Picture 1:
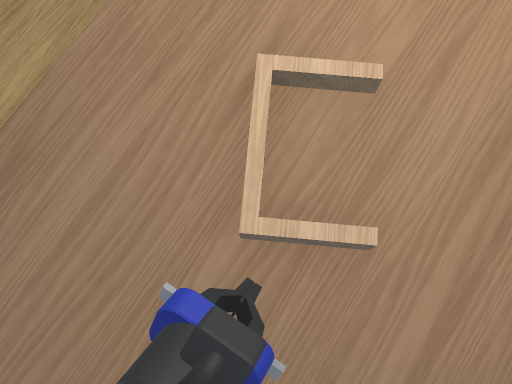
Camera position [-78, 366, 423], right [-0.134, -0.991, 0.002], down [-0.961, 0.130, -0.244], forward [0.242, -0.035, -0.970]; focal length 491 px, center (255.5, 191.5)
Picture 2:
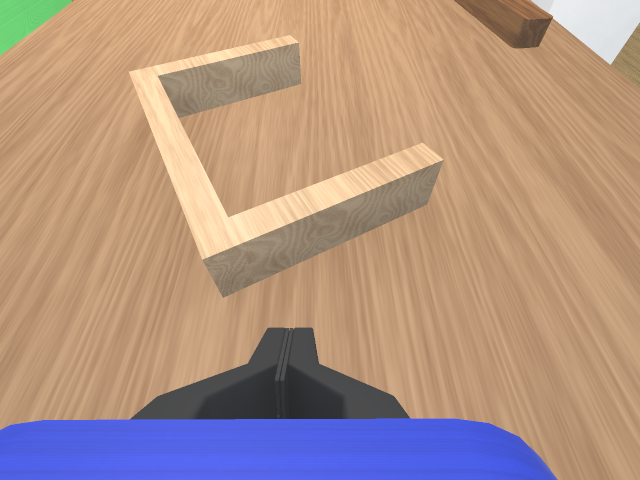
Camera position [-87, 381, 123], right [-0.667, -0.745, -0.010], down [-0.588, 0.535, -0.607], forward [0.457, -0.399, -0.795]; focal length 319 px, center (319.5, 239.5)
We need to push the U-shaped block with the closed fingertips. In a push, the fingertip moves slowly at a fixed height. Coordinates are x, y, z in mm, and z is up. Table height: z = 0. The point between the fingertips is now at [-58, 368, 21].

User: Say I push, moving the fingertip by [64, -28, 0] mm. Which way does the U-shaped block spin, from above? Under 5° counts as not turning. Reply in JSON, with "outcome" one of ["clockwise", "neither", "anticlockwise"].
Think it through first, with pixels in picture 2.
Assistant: The push goes from [291, 361] to [250, 206].
In picture 2, it goes mostly up.
The center of mass is at [235, 141]. Projected to the push's height, it's at [232, 131].
The push's line passes through the center of mass.
Pushing up, through the center of mass, slides it with almost no turn.
Answer: {"outcome": "neither"}

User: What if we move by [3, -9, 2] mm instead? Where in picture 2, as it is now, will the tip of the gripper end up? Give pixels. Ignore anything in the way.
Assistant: [306, 333]

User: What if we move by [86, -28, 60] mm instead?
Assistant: [177, 40]
